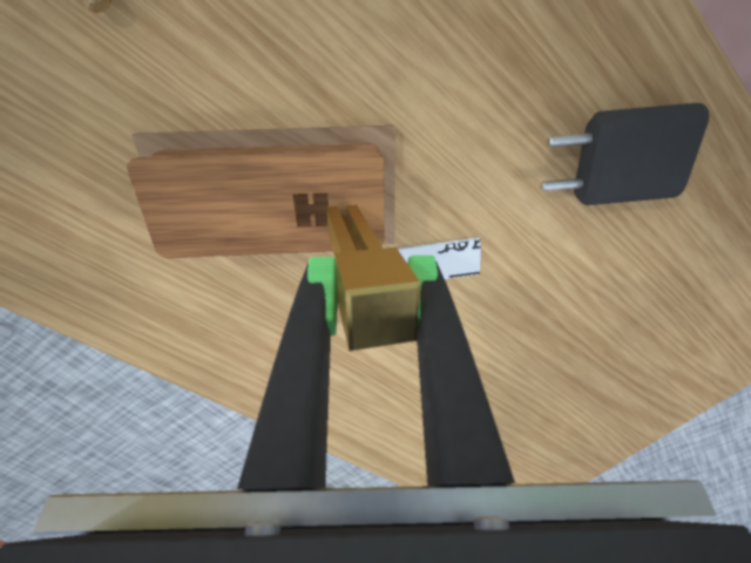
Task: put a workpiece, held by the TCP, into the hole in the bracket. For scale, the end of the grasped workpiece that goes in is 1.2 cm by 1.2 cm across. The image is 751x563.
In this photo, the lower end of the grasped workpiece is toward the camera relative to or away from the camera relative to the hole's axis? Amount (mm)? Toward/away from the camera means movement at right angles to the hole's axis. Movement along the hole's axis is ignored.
away, 0.1 mm

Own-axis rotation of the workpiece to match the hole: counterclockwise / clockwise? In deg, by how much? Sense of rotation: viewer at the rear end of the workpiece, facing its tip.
counterclockwise, 1 degree

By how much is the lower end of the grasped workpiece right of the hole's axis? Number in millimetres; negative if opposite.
12.6

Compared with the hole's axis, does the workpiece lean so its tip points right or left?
left
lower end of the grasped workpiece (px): [342, 220]
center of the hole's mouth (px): [311, 210]
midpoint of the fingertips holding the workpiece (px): [372, 266]
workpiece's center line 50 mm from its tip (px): [366, 278]
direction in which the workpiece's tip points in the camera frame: [-0.21, -0.46, 0.86]
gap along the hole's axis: 2.5 mm
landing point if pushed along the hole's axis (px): [342, 218]
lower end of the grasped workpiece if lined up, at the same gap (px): [311, 212]
